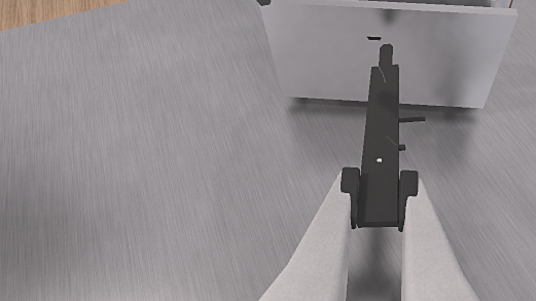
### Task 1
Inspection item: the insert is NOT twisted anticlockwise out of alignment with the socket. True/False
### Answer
False
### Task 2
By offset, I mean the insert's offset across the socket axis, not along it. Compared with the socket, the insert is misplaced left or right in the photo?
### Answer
Right
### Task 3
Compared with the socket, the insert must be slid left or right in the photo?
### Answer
Left
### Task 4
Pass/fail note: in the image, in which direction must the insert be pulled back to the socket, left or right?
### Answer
Left
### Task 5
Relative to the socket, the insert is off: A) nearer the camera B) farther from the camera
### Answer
A
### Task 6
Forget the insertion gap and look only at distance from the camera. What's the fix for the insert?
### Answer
Move it away from the camera.
